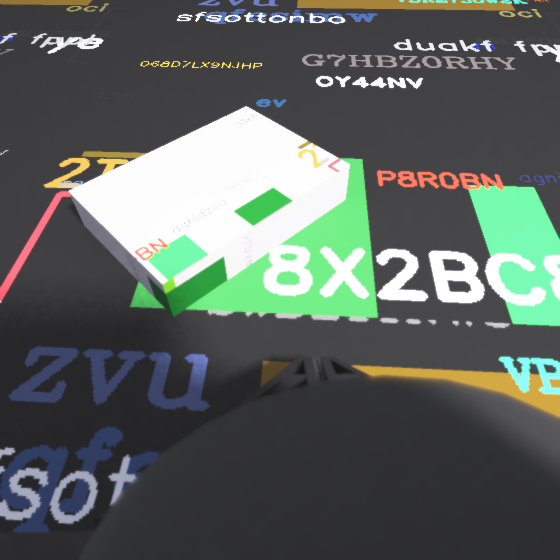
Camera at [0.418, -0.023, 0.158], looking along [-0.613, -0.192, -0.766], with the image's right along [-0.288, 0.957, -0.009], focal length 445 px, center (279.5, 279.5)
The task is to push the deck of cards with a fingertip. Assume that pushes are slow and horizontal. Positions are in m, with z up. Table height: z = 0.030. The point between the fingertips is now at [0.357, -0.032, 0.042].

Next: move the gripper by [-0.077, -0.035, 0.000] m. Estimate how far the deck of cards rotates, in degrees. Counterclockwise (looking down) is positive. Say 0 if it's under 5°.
22
